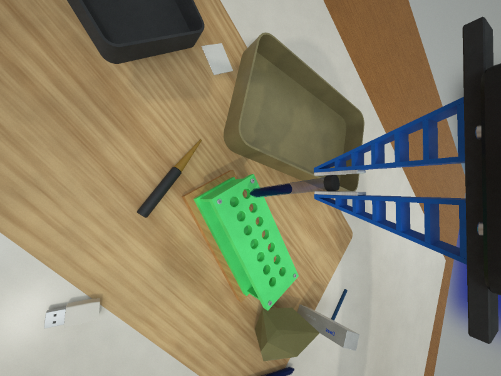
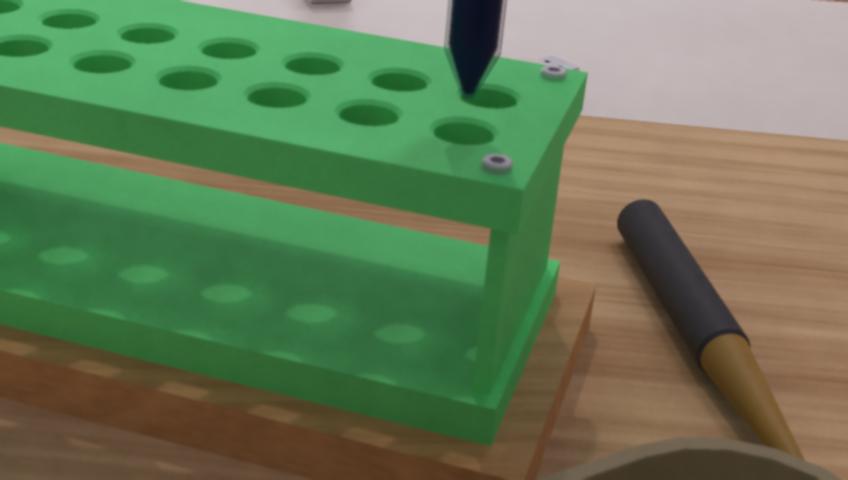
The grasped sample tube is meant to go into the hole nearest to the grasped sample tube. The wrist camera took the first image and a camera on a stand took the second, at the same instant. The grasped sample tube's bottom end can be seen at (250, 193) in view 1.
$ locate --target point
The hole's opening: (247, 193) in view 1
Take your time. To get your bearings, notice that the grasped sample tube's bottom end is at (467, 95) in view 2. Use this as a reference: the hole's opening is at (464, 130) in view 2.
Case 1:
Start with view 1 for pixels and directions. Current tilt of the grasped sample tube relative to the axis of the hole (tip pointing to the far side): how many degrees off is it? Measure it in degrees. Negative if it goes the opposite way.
-4
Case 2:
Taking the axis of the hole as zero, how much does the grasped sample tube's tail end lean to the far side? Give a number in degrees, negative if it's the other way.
4
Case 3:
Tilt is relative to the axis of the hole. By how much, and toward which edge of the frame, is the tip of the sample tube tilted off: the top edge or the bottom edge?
4° toward the bottom edge
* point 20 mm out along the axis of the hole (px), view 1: (258, 193)
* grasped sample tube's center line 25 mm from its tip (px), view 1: (267, 191)
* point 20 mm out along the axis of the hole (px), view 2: (475, 12)
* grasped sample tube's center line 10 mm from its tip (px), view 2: (473, 39)
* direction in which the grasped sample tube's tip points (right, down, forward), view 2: [-0.07, 0.82, 0.56]
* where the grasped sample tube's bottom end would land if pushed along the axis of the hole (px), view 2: (464, 130)
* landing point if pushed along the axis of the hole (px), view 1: (247, 193)
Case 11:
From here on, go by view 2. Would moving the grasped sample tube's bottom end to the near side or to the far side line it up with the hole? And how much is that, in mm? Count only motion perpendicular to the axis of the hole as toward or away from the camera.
0 mm
